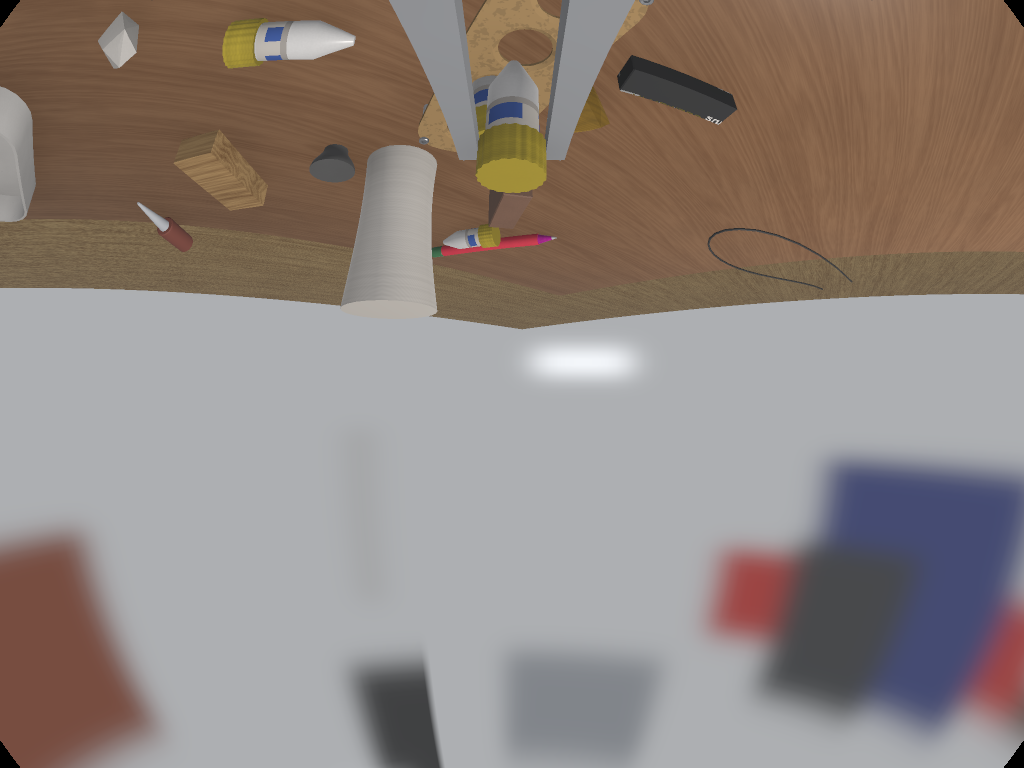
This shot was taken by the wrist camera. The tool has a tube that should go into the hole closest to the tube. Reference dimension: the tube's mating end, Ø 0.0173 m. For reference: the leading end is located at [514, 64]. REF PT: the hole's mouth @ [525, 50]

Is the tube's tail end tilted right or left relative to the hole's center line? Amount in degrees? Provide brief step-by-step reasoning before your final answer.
Leading end at [514, 64]
50 mm back along its center line: [511, 169]
If it were straight, that would be at [512, 170]
The difference has a component of 1.6 px left
At about 3.26 px/mm, that's 1.6 / 3.26 = 0.5 mm
Its tail end leans asin(0.5 / 50) = 1° that way, so its leading end points right
So: Left, 1 deg

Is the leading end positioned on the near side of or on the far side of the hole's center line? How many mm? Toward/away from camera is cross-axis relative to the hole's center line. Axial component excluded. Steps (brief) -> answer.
Leading end at [514, 64], hole at [525, 50]
Gap along the axis ≈ 5.7 mm
Pushed straight in, it lands at [514, 54]
Its miss has a component of 4.5 px to the far side
Scale that way ≈ 1.83 px/mm
Offset = 4.5 / 1.83 = 2.5 mm
So: Far side, 2.5 mm
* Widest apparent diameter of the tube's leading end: 12 px
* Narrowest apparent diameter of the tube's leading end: 8 px
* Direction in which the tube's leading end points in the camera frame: [0.02, -1.00, 0.01]
